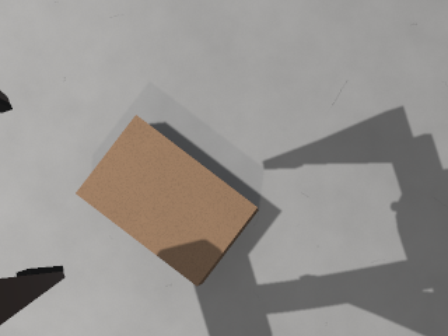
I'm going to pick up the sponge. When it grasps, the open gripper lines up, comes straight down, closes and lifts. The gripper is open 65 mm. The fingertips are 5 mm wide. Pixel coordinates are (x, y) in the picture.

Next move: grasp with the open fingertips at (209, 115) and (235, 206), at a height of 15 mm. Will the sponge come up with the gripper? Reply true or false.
false
